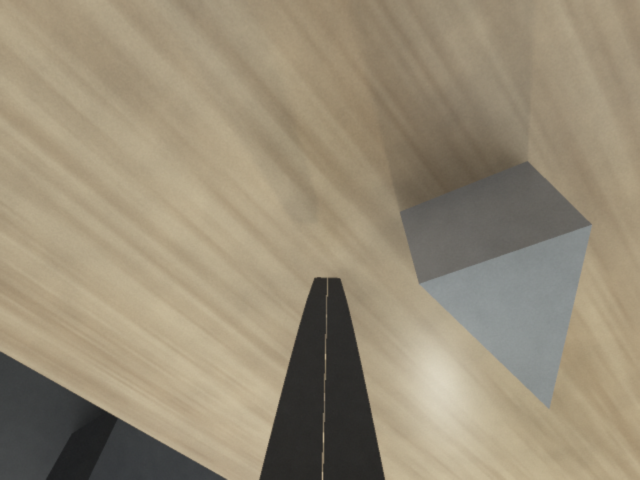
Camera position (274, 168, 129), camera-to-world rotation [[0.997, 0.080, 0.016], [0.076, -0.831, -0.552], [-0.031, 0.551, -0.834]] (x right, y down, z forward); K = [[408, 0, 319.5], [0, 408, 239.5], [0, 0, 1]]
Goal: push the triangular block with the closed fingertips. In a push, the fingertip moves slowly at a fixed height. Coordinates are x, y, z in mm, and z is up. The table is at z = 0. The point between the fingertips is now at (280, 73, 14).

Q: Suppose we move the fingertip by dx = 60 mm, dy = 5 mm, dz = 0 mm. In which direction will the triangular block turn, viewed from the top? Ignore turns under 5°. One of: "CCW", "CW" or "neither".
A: CCW

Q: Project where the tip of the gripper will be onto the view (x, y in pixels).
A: (494, 285)

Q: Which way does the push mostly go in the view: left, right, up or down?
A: right

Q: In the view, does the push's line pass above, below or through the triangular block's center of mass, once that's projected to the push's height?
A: Below it

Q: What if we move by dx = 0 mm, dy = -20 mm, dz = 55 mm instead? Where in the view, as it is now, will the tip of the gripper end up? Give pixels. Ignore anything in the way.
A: (317, 468)

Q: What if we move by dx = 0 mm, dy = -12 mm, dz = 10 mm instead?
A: (323, 327)
